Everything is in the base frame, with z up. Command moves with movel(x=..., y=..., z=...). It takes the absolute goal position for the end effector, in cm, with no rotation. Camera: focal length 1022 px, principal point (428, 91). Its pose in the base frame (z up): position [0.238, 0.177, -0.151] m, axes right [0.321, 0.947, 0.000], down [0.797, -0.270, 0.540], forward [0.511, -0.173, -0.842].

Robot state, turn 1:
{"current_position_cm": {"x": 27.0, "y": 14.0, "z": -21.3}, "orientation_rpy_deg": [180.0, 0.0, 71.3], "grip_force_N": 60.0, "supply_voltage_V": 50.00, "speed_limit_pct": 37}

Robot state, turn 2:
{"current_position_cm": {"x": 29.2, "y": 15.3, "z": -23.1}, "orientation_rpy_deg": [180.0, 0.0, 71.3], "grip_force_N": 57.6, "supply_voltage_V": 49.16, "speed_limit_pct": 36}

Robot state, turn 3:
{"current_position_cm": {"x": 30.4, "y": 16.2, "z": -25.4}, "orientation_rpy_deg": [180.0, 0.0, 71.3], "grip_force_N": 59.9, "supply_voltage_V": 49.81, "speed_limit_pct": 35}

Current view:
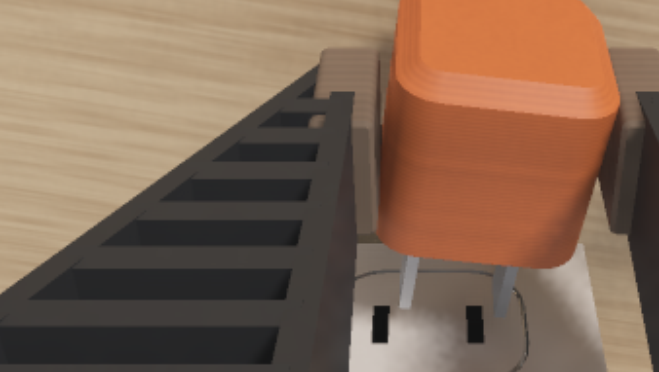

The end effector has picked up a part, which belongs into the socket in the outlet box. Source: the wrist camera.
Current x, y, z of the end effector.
{"x": 30.4, "y": 16.2, "z": -25.4}

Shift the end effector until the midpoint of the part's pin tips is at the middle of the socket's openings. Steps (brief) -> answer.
Now at {"x": 30.4, "y": 16.2, "z": -25.4}
Move by {"x": 0.2, "y": -0.4, "z": 0.2}
x: 30.4 + 0.2 = 30.6
y: 16.2 - 0.4 = 15.8
z: -25.4 + 0.2 = -25.2
=> movel(x=30.6, y=15.8, z=-25.2)

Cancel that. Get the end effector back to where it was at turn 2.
movel(x=29.2, y=15.3, z=-23.1)
